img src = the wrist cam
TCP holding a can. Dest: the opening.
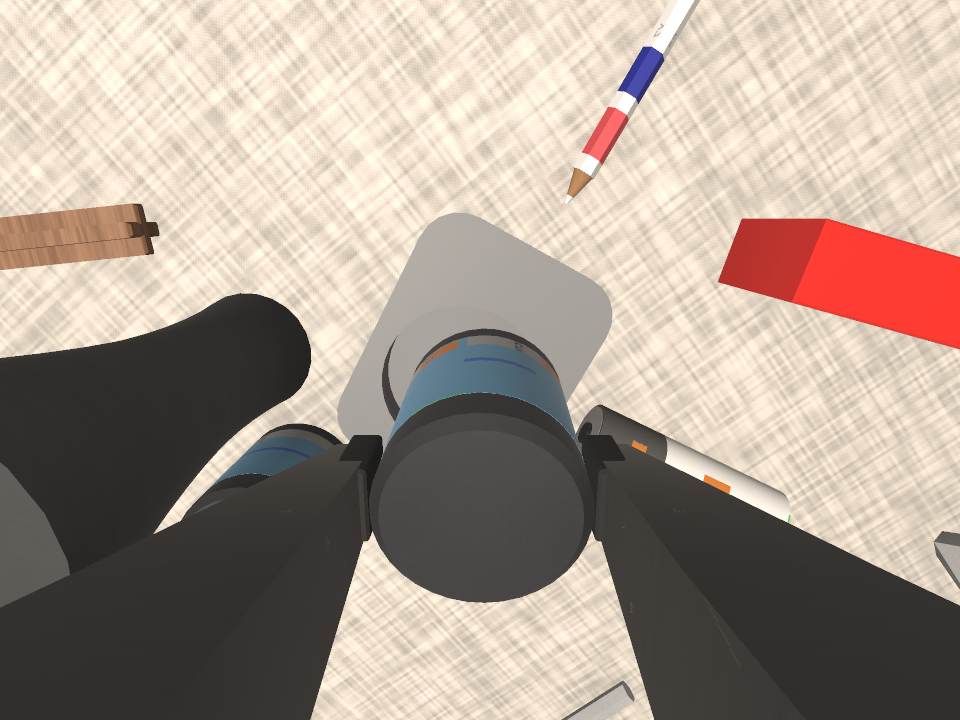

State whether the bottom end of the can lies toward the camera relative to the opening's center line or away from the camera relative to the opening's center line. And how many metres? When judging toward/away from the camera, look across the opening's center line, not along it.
toward, 0.0047 m
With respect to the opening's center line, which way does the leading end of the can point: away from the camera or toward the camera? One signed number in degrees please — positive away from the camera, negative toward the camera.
-5.5
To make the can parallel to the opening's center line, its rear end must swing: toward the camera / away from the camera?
toward
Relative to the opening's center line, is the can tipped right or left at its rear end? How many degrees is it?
left, 0.9°
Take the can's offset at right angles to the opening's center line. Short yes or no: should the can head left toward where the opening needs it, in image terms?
Yes
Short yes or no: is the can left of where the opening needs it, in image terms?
No
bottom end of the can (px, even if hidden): (485, 398)
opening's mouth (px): (460, 384)
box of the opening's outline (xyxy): [382, 306, 538, 456]
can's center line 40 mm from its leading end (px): (482, 490)
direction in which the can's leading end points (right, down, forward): [0.02, -0.35, 0.94]
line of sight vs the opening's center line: 17.4°
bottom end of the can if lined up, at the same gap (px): (456, 415)
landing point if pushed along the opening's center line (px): (485, 370)
